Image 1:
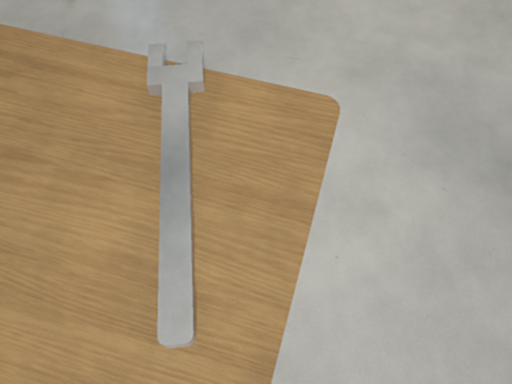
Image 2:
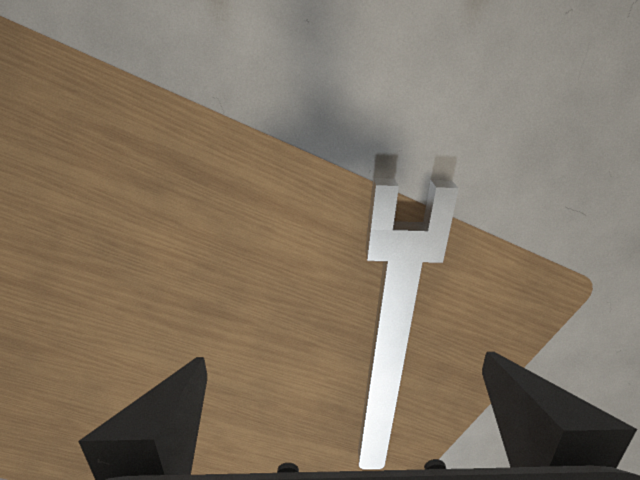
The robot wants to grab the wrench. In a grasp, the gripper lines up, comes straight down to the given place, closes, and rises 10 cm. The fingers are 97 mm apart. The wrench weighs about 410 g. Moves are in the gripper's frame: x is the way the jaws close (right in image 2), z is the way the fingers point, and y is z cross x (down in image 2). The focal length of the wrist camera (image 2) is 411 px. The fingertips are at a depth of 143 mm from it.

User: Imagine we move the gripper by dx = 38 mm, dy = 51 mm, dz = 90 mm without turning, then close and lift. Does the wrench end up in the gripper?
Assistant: Yes

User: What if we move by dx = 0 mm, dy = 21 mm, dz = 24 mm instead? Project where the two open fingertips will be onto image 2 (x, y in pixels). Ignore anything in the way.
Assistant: [225, 361] and [454, 357]

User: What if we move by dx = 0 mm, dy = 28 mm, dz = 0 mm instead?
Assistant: [216, 420] and [470, 415]
